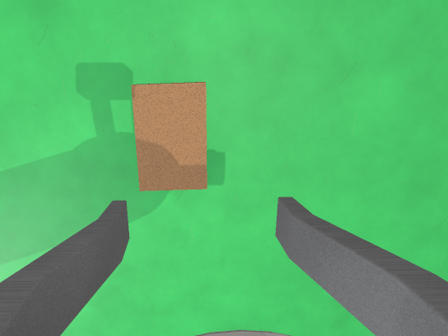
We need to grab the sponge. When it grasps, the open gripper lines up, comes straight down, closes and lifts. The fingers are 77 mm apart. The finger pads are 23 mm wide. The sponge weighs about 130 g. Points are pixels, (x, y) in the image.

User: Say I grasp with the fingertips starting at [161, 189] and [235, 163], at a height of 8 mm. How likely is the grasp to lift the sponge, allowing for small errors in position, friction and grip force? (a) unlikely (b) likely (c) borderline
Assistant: a
